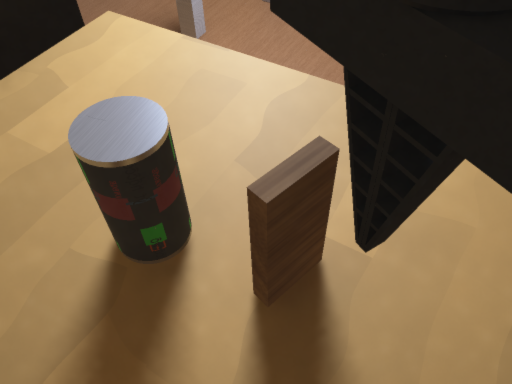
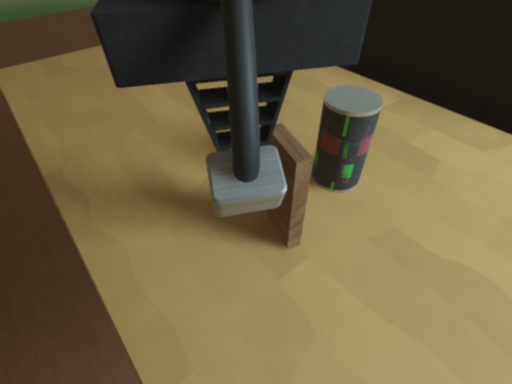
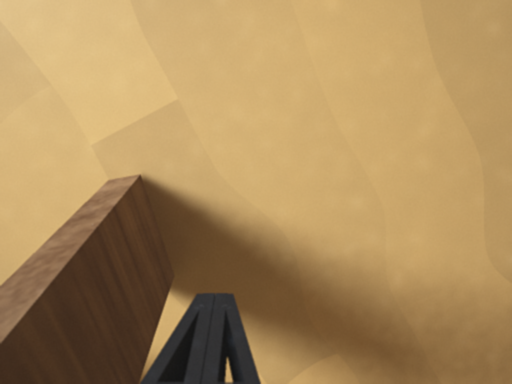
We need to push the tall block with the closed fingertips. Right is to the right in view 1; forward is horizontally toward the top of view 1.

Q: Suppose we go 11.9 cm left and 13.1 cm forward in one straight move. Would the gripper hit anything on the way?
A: Yes
